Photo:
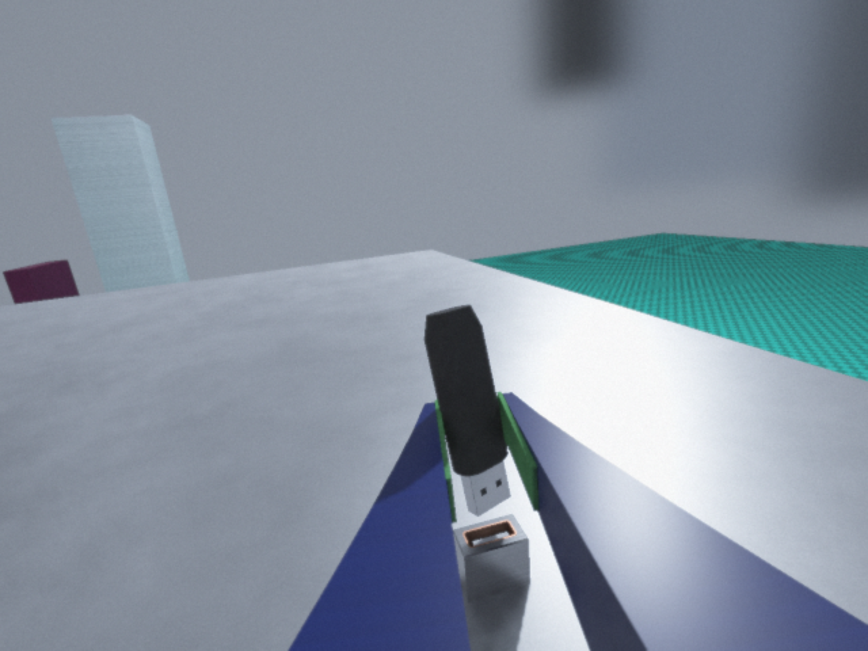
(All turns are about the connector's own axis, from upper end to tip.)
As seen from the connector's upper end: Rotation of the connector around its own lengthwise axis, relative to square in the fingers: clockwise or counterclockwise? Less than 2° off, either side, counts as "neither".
Counterclockwise
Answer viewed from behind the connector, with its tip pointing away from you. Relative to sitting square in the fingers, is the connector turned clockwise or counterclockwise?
Counterclockwise
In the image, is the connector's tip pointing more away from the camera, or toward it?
Away
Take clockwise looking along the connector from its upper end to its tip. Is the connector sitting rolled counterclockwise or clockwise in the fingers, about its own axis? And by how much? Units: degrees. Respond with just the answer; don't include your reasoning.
30° counterclockwise
